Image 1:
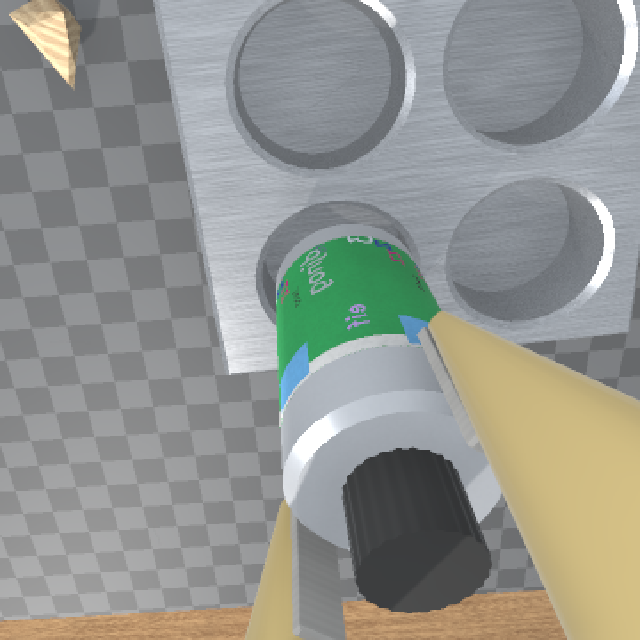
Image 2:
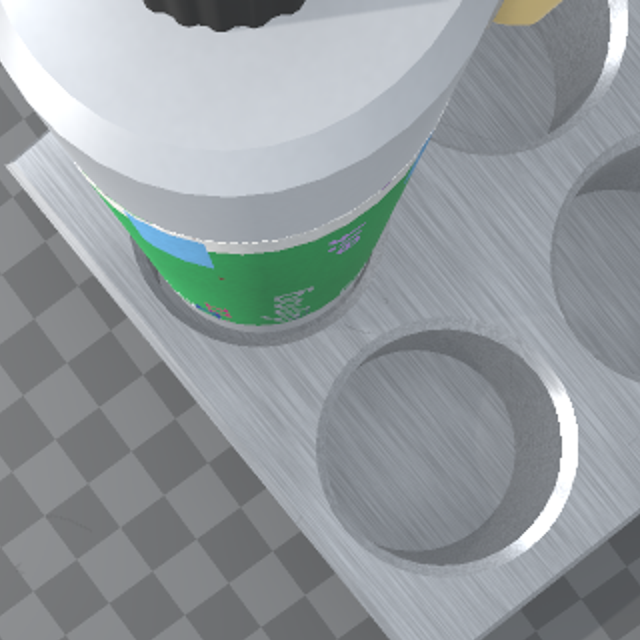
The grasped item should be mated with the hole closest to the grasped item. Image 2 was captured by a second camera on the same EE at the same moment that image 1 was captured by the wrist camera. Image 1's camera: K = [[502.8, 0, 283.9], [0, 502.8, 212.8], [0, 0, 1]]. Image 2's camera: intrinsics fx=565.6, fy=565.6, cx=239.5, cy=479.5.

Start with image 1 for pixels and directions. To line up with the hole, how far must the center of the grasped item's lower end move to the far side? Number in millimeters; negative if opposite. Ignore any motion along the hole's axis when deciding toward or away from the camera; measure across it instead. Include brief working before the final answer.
Image 1: leading end at (345, 283), hole at (338, 279)
Image 2: leading end at (262, 221), hole at (258, 215)
Let g be the gap along the axis, d the offset away from image 1's camera, and s the offset to the right in image 1
s ≈ 1.5 mm
In image 1 it looks 1.4 mm out along the axis: 0.47 g + 0.88 d - 0.01 s = 1.4
In image 2 it looks -0.8 mm out along the axis: 0.41 g - 0.69 d - 0.6 s = -0.8
Solving: g = 1.6 mm, d = 0.8 mm
Final answer: -0.8

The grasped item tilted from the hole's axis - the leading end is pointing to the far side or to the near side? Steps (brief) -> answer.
If it were straight, the grasped item would be seen about 29° from end-on
It's seen about 34° from end-on
Its back end leans 34 - 29 = 5° to the far side, so its leading end points to the near side
Final answer: near side
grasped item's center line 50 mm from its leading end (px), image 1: (389, 447)
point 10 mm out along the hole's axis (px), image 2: (260, 185)
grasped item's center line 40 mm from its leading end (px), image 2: (247, 61)
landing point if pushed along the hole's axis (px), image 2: (262, 225)
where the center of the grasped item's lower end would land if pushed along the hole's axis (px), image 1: (344, 280)

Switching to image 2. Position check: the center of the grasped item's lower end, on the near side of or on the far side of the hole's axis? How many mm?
near side, 1.6 mm

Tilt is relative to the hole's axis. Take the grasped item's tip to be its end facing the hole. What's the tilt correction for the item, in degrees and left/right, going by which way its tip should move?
3° left
